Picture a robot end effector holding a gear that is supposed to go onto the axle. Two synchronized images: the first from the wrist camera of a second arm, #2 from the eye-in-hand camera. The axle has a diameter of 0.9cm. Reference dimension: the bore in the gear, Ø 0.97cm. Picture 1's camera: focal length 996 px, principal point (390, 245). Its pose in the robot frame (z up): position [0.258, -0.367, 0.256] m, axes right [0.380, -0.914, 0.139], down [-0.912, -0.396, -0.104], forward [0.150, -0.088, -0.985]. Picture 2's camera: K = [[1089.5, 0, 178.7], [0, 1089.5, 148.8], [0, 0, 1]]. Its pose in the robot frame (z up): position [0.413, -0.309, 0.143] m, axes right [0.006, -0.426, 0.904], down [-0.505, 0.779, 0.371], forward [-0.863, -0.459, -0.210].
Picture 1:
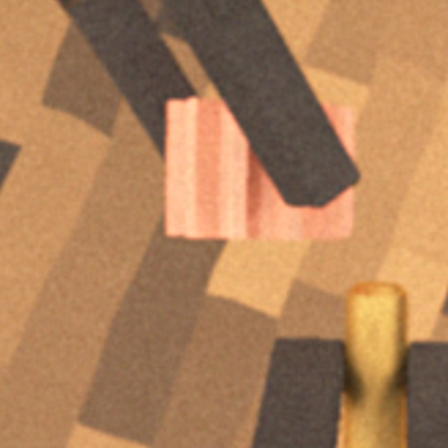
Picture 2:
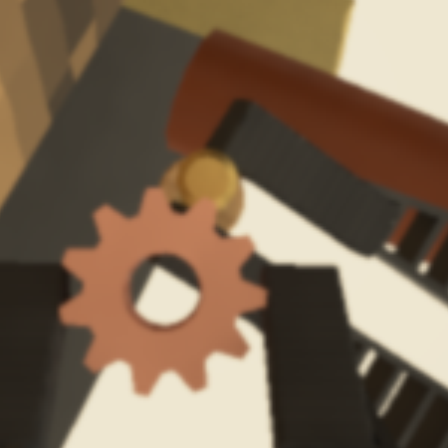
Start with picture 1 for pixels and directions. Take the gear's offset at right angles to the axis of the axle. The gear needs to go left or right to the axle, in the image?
Right
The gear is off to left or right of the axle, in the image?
Left
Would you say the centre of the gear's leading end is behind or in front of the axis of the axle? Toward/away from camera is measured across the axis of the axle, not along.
In front
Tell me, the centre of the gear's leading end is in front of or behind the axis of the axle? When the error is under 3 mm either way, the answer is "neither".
neither
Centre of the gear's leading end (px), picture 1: (260, 234)
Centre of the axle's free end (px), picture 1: (377, 283)
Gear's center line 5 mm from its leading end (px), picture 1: (260, 198)
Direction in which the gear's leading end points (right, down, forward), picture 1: [-0.02, 1.00, 0.06]
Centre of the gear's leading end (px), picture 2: (164, 288)
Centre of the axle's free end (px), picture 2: (207, 179)
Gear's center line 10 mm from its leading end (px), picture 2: (163, 290)
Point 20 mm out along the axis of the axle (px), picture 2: (210, 167)
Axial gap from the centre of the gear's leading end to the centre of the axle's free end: 6.8 mm
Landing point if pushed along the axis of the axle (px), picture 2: (165, 287)
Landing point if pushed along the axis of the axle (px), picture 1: (259, 283)
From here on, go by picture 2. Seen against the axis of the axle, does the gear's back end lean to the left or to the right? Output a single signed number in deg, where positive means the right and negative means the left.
0.0
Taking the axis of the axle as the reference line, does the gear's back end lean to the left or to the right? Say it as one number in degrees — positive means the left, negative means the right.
0.0
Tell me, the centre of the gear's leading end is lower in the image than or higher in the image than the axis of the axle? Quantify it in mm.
15.6 mm lower
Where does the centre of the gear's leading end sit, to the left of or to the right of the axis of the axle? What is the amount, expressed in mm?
6.1 mm left
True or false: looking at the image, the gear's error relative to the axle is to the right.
False
